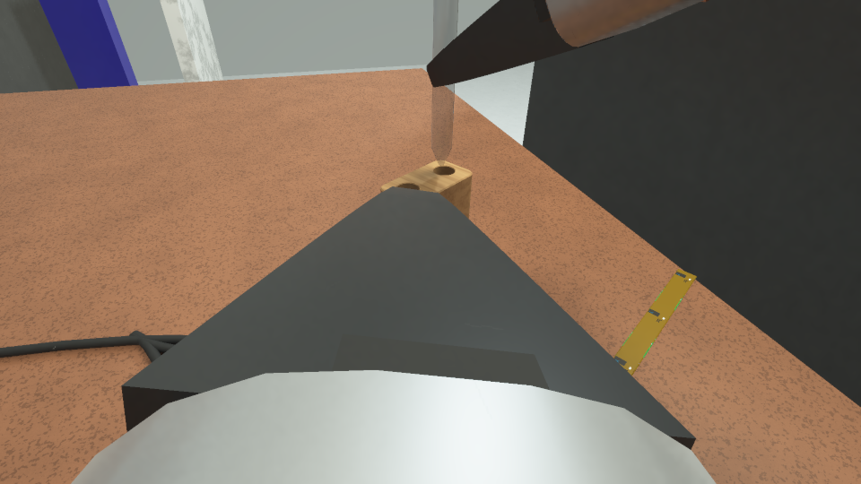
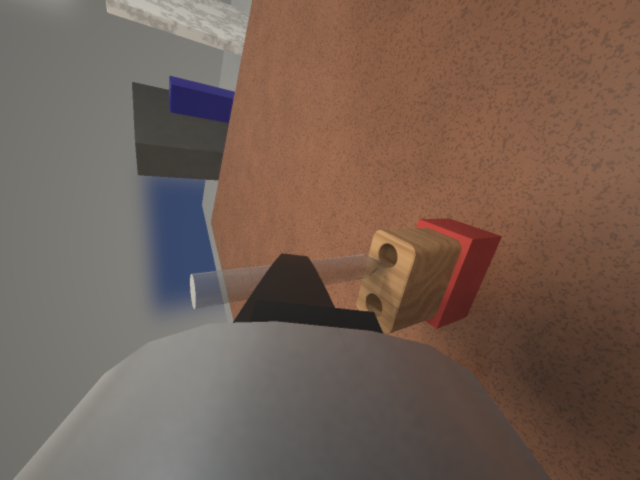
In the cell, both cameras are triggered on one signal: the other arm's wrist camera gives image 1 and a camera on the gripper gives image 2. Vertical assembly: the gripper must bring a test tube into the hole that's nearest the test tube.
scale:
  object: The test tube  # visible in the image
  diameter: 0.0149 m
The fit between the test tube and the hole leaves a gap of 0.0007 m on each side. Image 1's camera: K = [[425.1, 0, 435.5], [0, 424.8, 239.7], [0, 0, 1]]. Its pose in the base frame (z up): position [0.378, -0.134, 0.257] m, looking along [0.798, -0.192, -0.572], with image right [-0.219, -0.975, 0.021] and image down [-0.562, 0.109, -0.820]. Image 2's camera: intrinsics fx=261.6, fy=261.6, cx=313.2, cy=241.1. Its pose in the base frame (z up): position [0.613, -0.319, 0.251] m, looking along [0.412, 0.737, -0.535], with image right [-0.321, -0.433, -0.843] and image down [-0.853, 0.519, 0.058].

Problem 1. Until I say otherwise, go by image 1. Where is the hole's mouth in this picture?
[444, 170]
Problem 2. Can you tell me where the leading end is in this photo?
[441, 164]
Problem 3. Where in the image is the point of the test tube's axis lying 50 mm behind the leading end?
[443, 95]
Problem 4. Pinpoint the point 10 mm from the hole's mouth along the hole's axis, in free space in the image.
[444, 157]
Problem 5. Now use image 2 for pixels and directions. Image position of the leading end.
[379, 264]
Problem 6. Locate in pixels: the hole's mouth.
[387, 255]
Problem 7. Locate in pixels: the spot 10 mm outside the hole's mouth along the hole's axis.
[376, 257]
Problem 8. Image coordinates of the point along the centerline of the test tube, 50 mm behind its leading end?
[315, 273]
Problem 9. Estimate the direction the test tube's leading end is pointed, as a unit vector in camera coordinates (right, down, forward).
[0.84, -0.06, 0.54]
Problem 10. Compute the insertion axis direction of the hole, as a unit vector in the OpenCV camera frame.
[0.84, -0.06, 0.54]
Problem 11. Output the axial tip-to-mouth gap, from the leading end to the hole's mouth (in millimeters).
6.6 mm
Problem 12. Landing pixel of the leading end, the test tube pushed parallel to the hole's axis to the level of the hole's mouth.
[386, 263]
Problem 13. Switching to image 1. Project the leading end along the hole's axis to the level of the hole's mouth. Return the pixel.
[440, 172]
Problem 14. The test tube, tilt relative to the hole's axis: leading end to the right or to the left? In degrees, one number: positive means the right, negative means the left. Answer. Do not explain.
0.0
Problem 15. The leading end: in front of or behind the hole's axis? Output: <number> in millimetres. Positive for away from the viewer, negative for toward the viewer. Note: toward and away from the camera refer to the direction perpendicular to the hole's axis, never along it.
-4.4
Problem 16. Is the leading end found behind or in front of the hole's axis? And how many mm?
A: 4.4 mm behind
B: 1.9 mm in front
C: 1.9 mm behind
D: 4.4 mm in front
D
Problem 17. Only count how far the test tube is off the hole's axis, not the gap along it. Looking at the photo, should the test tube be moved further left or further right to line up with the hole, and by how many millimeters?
Further right, 2.4 mm
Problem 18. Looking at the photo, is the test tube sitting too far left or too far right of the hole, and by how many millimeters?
Too far left, 2.4 mm
